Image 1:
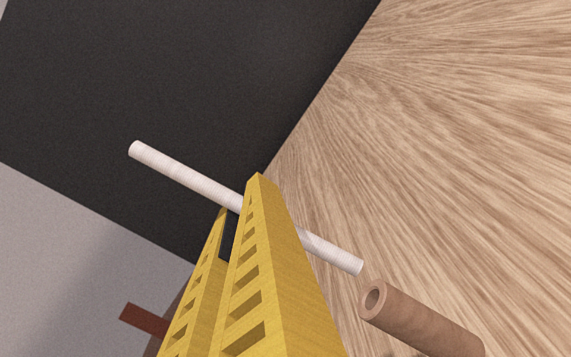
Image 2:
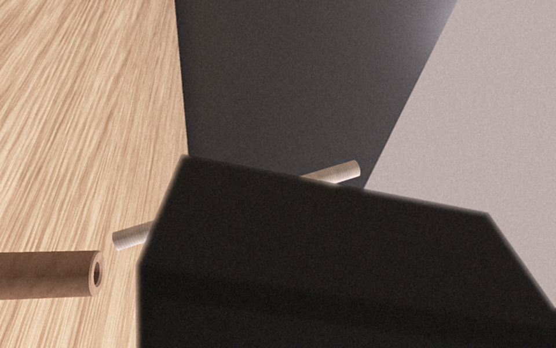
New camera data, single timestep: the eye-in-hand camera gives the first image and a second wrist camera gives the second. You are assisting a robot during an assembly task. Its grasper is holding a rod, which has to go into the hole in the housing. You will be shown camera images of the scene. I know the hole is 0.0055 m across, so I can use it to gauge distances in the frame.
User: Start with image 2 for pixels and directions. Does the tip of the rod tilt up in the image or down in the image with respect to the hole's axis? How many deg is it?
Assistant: 17 deg down
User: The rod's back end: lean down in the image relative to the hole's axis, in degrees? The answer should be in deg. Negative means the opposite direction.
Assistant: -17
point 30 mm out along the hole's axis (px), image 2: [222, 269]
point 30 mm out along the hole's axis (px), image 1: [268, 239]
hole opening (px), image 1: [370, 298]
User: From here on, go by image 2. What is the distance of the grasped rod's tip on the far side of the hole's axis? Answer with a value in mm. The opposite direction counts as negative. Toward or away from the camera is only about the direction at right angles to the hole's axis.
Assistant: +5.6
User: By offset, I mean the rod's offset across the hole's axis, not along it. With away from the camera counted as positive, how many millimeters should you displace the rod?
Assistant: -5.6 mm
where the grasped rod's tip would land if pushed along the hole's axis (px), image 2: [107, 241]
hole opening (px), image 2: [98, 272]
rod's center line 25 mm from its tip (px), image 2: [207, 213]
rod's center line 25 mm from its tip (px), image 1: [277, 224]
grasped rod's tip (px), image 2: [115, 241]
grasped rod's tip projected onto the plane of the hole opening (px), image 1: [365, 272]
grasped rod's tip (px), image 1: [359, 268]
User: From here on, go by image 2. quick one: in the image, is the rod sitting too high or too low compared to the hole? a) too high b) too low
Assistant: a
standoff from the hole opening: 2.0 mm
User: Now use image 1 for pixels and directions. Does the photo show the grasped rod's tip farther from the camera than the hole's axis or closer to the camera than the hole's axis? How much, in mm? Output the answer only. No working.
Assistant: 8.1 mm farther
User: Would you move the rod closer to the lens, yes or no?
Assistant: Yes
